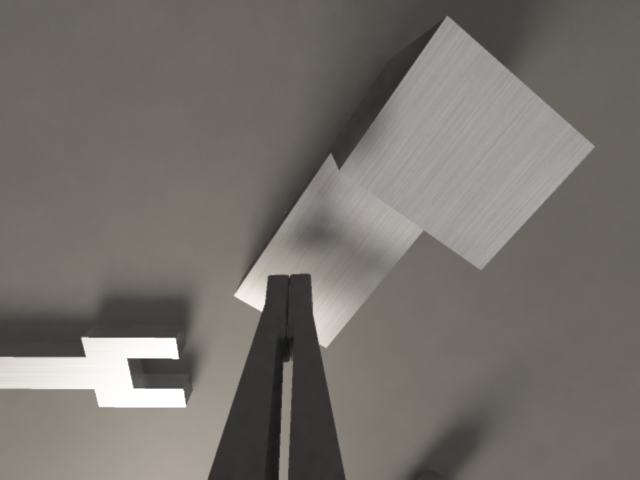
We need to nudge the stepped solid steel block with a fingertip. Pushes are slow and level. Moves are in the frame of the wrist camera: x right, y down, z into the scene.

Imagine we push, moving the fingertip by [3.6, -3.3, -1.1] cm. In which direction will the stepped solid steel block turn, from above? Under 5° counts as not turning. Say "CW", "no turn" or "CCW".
no turn

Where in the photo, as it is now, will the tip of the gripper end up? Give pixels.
[407, 183]
